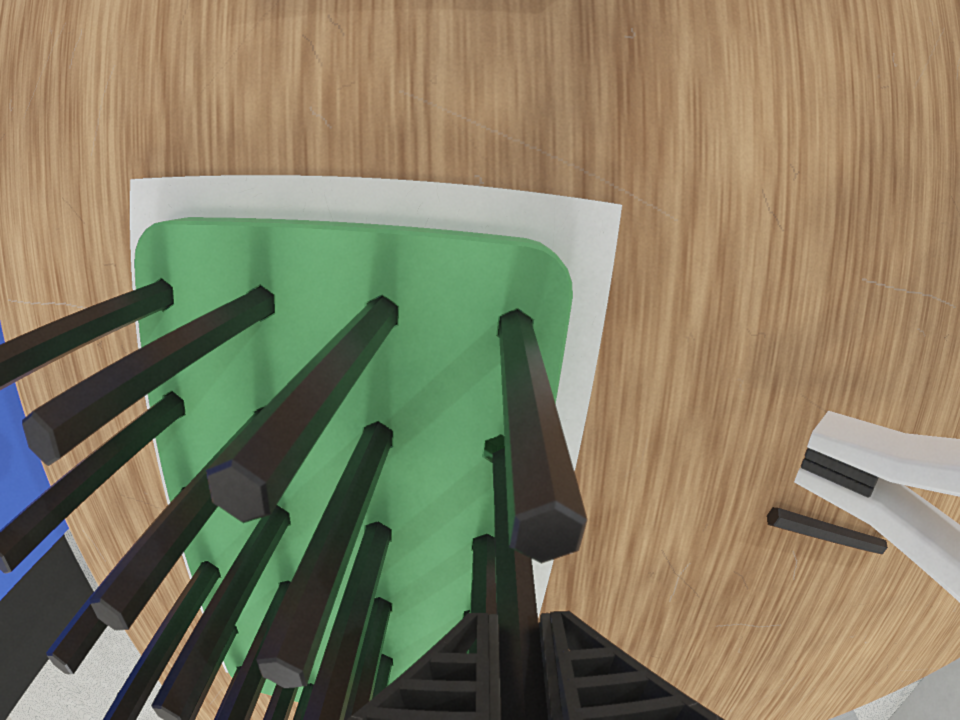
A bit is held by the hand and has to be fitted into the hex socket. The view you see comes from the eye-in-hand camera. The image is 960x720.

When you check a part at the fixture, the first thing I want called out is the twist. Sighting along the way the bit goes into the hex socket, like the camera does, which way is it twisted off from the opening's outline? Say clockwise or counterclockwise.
counterclockwise
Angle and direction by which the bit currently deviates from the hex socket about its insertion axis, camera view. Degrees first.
6° counterclockwise
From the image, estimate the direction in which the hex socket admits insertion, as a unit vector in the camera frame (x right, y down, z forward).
[0.02, -0.31, 0.95]
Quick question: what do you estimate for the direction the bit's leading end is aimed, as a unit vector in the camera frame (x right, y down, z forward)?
[0.00, -0.39, 0.92]
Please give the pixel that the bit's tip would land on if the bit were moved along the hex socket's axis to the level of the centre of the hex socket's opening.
[506, 457]
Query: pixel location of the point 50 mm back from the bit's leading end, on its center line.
[517, 628]
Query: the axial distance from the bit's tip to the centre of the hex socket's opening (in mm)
0 mm
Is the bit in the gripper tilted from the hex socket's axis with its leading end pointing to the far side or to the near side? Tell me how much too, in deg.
Near side, 4°
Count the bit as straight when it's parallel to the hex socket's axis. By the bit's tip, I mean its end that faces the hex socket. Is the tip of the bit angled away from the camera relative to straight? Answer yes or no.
no
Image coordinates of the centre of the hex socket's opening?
[499, 450]
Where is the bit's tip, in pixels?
[506, 458]
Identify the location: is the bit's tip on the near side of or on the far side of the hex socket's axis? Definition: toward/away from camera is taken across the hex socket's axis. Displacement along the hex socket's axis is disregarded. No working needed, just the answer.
Far side
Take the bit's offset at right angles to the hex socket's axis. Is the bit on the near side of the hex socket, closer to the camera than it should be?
No
